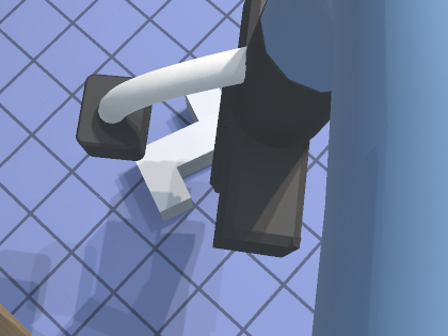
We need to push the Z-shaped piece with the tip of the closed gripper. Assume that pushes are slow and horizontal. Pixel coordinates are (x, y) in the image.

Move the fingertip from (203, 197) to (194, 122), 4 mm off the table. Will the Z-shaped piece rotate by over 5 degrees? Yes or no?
Yes
